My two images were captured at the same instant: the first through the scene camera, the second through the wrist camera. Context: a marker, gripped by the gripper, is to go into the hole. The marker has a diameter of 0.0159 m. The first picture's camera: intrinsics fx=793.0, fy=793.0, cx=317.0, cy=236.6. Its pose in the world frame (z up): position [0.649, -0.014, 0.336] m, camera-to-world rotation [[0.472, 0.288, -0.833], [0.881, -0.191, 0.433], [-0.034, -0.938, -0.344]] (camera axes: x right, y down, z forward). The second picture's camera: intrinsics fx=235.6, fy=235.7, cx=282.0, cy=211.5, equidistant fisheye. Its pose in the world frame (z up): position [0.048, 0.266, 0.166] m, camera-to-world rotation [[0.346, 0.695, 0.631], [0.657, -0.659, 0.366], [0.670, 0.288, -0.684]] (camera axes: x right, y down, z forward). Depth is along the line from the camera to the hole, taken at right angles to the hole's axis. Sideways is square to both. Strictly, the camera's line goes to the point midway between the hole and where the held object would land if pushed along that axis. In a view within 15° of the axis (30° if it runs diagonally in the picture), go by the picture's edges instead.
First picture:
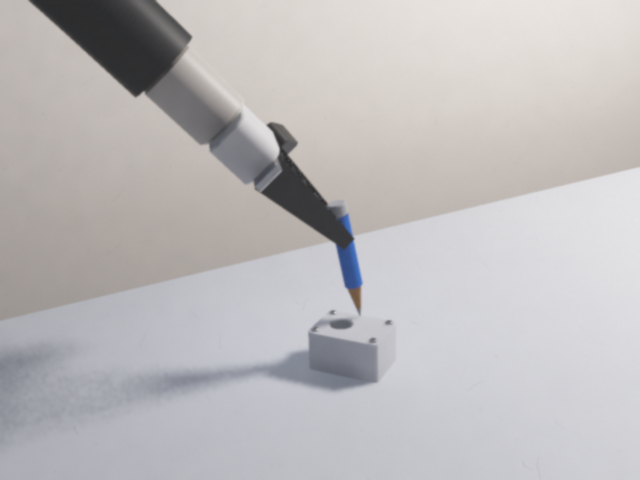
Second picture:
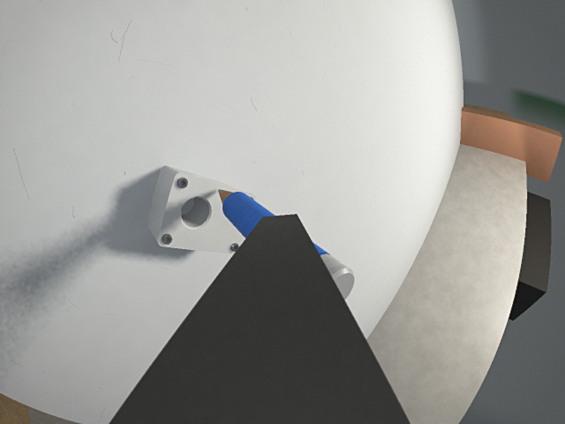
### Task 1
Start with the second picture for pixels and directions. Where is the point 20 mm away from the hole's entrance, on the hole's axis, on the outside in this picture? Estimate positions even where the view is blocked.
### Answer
x=209, y=223

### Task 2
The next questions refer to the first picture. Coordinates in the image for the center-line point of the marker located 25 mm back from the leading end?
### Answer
x=354, y=289

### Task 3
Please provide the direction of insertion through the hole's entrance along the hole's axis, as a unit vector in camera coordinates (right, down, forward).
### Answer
[0.03, 0.94, 0.34]

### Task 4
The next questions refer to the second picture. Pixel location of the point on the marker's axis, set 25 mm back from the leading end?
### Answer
x=233, y=203

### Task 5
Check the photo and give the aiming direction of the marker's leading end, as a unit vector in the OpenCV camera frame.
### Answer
[-0.53, -0.35, 0.77]

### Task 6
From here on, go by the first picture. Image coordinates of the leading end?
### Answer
x=360, y=315

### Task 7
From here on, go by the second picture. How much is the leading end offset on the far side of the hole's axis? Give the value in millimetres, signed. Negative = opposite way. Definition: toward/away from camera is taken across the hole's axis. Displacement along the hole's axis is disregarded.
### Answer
+5

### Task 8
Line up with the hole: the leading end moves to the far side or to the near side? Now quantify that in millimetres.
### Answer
5 mm to the near side

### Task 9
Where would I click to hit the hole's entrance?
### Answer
x=196, y=213

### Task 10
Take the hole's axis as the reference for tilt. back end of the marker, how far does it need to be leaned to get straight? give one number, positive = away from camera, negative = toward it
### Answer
+6.4°

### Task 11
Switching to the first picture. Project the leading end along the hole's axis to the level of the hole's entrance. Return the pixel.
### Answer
x=360, y=317

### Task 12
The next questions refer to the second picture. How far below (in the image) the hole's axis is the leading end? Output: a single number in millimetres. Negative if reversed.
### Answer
-20

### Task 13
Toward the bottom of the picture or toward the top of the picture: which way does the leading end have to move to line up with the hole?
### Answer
Down

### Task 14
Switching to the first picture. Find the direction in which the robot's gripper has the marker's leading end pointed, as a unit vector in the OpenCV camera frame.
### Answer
[0.21, 0.91, 0.36]

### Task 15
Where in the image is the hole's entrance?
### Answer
x=341, y=323

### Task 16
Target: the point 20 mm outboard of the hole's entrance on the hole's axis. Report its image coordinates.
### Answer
x=340, y=302

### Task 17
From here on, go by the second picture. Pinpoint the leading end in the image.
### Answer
x=219, y=190

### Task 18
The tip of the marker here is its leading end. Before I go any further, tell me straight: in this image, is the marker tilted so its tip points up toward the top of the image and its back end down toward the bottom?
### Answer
Yes

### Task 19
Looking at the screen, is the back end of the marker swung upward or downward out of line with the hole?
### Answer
downward

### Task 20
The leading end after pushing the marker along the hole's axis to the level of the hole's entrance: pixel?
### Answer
x=218, y=189
